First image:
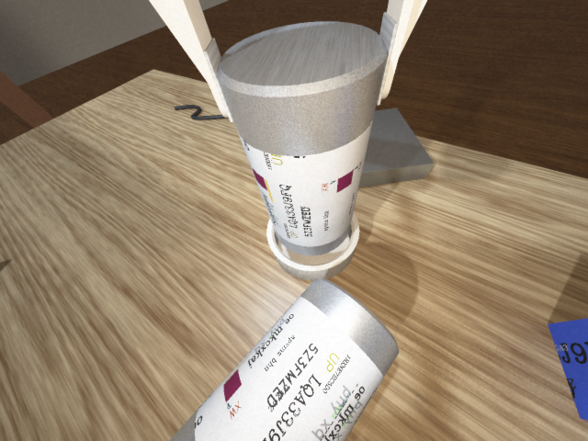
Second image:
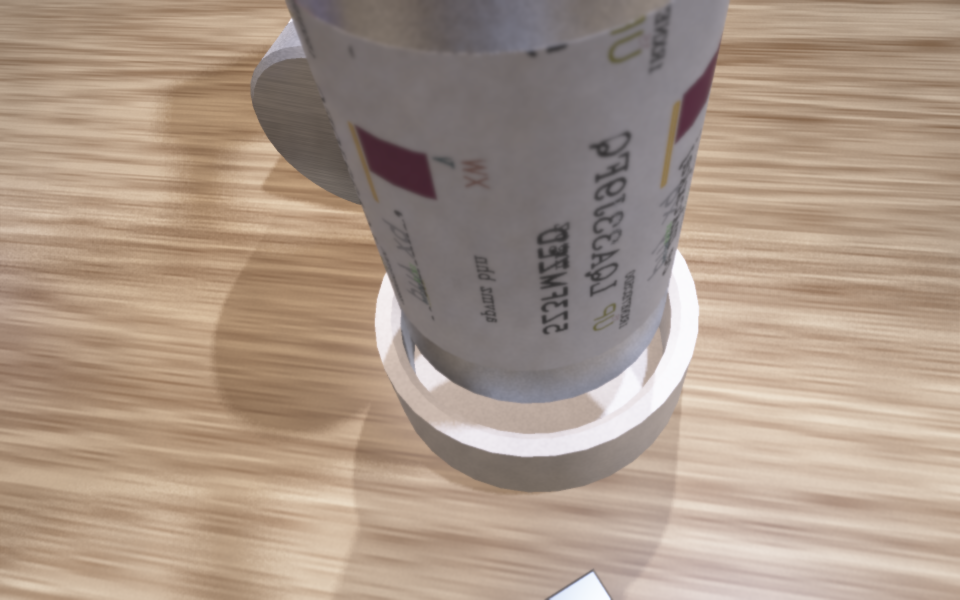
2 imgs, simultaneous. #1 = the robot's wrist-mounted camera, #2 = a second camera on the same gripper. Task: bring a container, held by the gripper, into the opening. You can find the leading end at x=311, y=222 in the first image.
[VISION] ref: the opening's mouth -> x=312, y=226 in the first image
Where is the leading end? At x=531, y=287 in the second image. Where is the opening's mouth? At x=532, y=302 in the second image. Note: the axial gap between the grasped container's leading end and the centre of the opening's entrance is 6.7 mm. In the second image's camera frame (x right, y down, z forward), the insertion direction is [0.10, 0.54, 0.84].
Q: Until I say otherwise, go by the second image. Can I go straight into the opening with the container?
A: Yes. It's lined up and straight, so slide it straight in.
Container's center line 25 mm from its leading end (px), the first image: x=310, y=203
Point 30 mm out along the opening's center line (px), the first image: x=310, y=204
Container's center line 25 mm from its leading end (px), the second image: x=526, y=220
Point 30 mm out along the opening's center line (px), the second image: x=526, y=225
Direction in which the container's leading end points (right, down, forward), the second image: [0.10, 0.54, 0.84]
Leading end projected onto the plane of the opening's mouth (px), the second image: x=532, y=302
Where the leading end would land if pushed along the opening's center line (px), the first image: x=312, y=226
